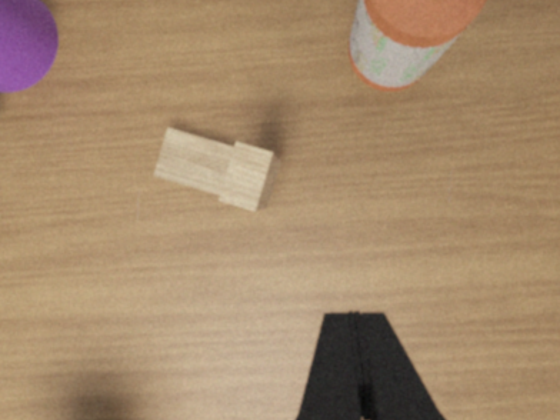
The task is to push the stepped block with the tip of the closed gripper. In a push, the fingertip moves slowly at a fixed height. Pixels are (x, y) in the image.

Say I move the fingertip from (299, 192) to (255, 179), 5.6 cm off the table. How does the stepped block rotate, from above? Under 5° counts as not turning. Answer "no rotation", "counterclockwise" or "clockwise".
no rotation

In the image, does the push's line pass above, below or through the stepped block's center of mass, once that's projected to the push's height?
Through it

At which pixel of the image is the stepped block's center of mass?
(237, 174)
